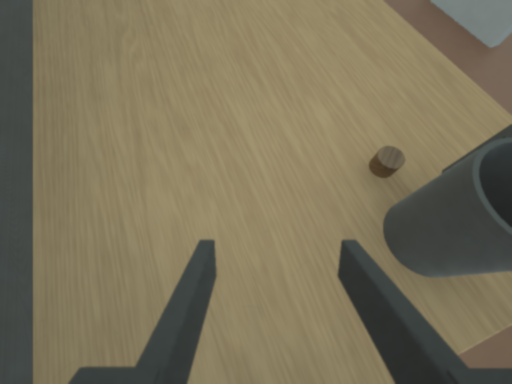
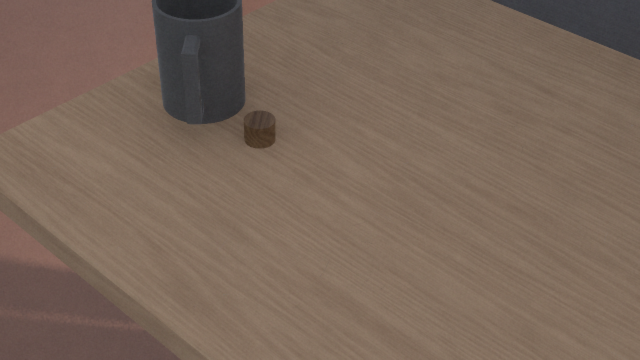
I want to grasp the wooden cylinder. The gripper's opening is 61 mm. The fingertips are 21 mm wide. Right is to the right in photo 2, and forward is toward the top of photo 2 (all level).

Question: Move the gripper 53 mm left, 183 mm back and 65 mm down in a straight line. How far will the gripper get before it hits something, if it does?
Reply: About 105 mm
